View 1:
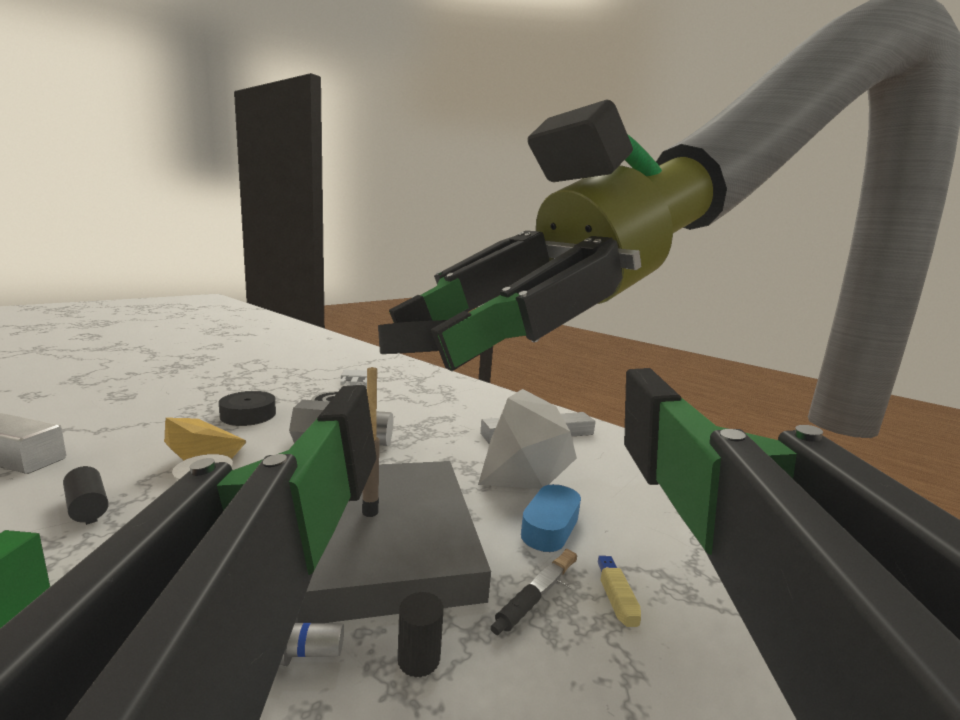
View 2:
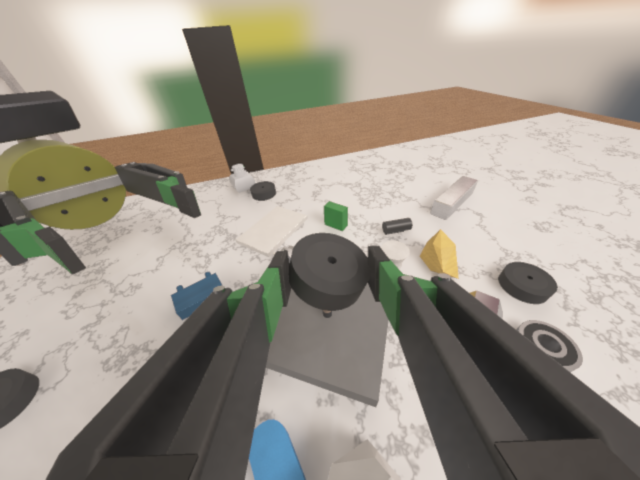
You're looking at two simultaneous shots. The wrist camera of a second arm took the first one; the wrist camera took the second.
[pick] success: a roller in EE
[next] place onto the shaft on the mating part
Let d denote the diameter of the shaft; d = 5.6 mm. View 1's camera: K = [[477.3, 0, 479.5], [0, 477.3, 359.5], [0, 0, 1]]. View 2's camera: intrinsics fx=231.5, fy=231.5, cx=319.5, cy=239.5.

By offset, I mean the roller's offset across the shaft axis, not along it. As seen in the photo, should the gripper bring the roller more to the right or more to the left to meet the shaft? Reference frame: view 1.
It should bring it more to the left.

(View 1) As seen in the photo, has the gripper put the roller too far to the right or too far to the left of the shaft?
It has put it too far to the right.

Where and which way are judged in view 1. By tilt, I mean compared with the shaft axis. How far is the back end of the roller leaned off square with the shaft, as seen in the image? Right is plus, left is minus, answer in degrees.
-6°

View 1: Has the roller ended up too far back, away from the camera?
Yes

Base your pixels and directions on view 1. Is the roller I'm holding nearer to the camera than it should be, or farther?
It's farther than it should be.

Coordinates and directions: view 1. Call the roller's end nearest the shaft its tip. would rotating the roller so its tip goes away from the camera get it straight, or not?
yes

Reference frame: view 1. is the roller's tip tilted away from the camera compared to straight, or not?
no

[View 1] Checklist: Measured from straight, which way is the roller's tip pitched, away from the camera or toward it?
The tip is pitched 15° toward the camera.
